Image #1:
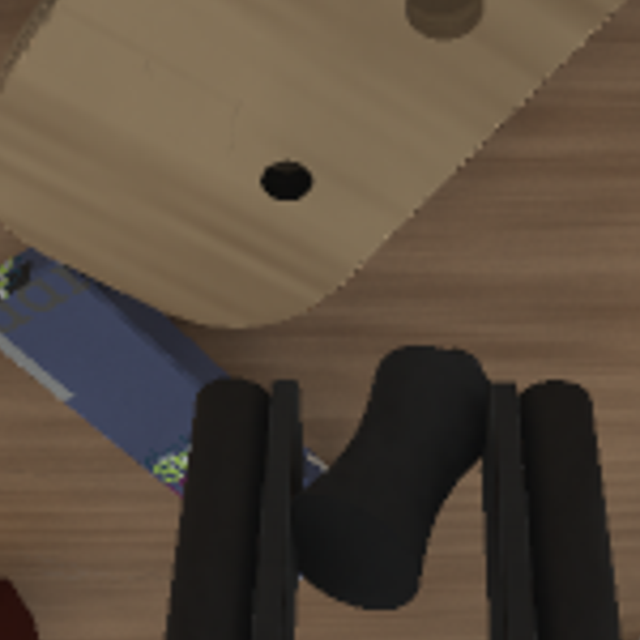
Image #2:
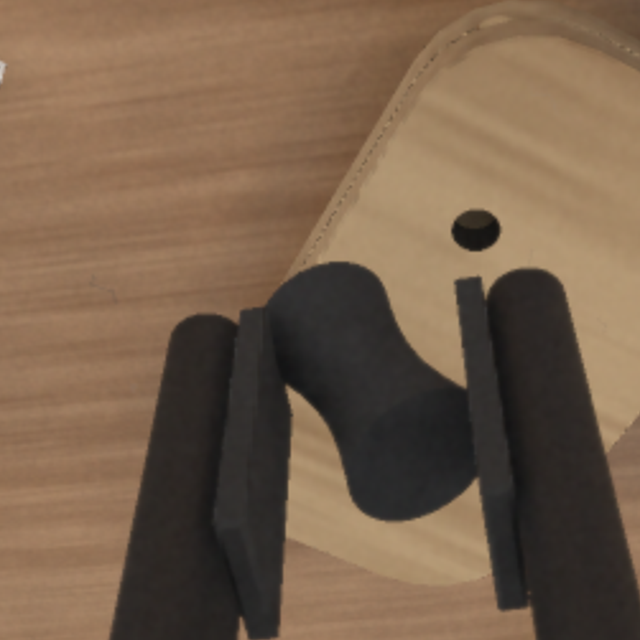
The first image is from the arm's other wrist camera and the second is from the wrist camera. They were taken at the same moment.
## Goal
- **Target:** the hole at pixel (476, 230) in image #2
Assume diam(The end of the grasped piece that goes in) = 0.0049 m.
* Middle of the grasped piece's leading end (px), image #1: (461, 367)
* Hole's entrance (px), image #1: (286, 181)
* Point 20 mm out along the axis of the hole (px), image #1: (284, 312)
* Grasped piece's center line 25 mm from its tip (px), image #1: (353, 541)
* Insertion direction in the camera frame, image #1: [-0.02, -0.72, 0.70]
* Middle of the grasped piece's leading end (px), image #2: (299, 294)
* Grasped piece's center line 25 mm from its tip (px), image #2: (414, 444)
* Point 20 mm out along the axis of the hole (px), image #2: (482, 332)
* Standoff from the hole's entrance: 20.7 mm
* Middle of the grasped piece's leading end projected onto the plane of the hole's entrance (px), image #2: (313, 192)
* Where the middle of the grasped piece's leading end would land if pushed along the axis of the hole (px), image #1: (445, 230)
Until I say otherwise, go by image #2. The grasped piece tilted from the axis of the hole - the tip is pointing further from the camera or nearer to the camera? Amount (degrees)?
0°
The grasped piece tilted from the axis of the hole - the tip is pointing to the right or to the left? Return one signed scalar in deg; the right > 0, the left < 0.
-27
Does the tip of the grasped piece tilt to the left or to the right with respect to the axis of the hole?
Left
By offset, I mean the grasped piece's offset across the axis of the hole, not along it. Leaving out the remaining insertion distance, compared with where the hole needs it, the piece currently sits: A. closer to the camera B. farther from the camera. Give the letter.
A
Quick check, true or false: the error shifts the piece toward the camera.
True
